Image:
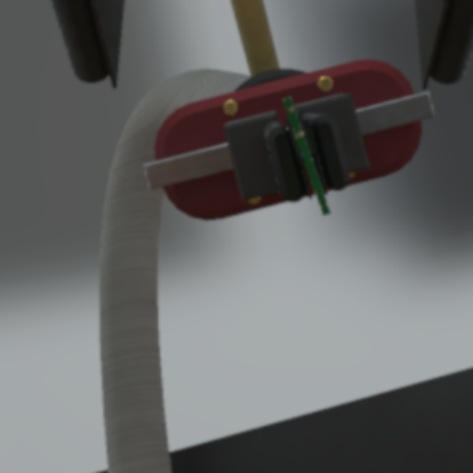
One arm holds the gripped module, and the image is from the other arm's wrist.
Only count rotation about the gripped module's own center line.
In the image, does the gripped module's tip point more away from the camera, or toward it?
toward
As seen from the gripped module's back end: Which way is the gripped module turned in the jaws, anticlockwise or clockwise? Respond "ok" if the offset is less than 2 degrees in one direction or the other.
clockwise
